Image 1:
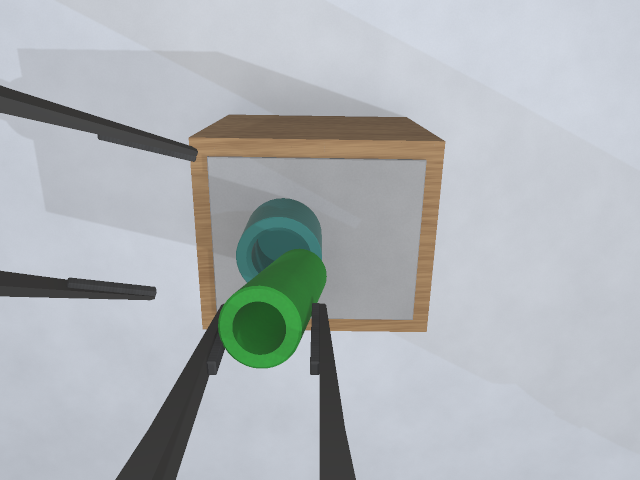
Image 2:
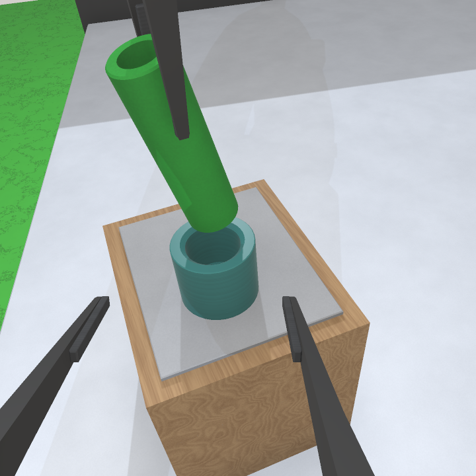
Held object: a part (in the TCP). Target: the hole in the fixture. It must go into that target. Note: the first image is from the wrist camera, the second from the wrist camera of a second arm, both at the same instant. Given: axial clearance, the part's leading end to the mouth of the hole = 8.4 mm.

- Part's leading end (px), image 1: (299, 275)
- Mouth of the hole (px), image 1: (278, 258)
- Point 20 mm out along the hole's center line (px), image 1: (275, 276)
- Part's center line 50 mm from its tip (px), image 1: (278, 303)
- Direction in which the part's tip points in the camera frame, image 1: [0.10, -0.11, 0.99]
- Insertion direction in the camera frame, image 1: [0.00, -0.34, 0.94]
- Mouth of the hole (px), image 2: (212, 241)
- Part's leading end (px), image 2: (212, 211)
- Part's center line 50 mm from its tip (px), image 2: (172, 125)
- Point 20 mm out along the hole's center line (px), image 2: (206, 206)
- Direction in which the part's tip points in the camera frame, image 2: [0.25, 0.58, 0.78]
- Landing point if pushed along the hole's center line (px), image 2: (214, 225)
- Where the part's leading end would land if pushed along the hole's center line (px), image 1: (300, 268)
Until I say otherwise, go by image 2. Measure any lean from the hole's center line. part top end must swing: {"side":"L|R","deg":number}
{"side":"R","deg":11}
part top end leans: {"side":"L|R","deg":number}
{"side":"L","deg":11}
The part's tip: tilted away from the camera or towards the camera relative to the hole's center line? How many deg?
Away, 9°
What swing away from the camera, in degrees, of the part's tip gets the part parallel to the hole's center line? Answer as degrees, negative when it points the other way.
-9
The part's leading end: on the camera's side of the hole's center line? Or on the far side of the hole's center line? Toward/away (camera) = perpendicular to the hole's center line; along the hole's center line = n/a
Far side
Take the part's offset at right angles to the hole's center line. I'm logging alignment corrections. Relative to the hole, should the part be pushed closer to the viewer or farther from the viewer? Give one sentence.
It should be pushed closer to the viewer.
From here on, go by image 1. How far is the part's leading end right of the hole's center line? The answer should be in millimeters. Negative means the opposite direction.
+10
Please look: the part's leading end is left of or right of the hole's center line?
Right
